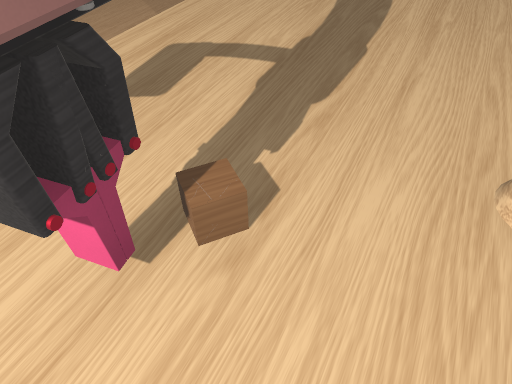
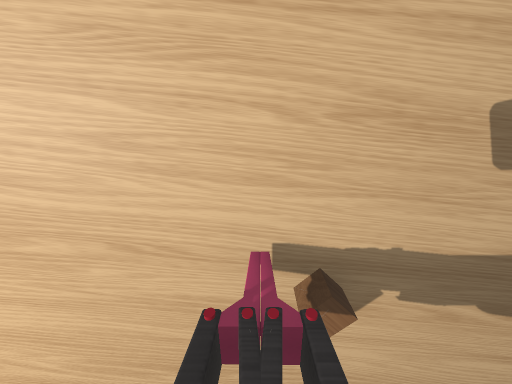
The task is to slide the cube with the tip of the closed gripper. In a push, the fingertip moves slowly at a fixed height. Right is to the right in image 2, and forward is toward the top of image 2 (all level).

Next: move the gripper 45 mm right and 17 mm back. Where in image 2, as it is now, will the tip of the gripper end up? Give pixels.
[328, 288]

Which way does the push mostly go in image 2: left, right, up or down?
right

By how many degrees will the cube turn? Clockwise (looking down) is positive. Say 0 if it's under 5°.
36
